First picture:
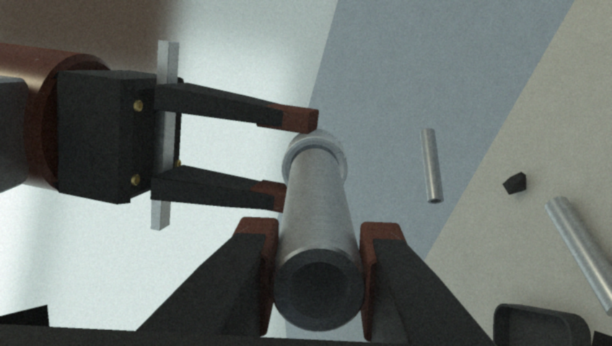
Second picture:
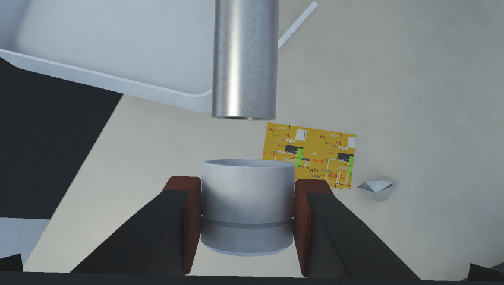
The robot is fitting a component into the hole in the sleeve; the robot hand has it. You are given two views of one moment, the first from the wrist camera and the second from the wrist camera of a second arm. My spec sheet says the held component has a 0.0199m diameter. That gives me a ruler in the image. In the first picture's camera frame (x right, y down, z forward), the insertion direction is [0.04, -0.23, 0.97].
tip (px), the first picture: [314, 172]
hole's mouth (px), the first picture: [314, 169]
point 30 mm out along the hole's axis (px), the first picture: [312, 187]
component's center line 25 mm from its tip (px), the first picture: [315, 189]
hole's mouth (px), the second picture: [248, 162]
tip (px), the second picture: [243, 118]
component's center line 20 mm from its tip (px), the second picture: [245, 53]
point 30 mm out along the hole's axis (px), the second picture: [251, 65]
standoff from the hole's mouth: 13.6 mm
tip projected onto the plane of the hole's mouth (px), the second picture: [242, 162]
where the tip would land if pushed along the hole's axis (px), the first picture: [315, 165]
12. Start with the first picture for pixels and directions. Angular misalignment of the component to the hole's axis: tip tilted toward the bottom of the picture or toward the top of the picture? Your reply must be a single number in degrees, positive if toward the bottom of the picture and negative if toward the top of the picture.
-1
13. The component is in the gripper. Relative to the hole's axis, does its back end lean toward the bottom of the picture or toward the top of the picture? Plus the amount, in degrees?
1° down
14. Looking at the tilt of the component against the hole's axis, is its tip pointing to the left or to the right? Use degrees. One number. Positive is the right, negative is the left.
-2
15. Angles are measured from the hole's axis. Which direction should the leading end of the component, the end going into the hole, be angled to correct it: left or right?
right
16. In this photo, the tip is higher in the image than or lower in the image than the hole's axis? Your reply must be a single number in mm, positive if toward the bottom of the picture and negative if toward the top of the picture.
-1.9
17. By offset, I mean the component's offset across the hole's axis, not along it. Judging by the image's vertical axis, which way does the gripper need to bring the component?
Down
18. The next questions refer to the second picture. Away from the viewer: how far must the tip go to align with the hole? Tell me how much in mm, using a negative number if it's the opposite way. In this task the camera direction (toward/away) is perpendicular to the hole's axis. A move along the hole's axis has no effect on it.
-0.3
